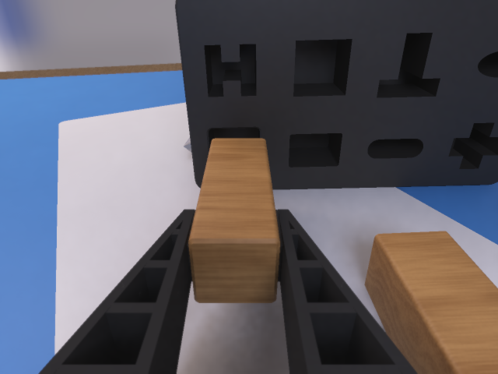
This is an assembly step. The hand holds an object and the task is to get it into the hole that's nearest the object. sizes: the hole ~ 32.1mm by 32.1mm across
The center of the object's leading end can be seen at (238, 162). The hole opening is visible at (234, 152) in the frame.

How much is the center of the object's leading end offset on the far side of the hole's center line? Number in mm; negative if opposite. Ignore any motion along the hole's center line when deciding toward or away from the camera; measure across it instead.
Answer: -3.0
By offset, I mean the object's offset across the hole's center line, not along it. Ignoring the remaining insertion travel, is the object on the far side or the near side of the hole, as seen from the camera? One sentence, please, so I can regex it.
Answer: It is on the near side.
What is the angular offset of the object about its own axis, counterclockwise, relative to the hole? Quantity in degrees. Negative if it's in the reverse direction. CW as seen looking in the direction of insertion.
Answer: -2
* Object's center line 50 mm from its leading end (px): (237, 210)
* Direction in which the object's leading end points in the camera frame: [0.00, -0.49, 0.87]
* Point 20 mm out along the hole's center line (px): (233, 166)
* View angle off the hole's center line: 24°
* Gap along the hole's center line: 19.6 mm
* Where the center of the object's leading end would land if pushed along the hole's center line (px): (239, 148)
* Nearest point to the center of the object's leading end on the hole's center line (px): (234, 166)
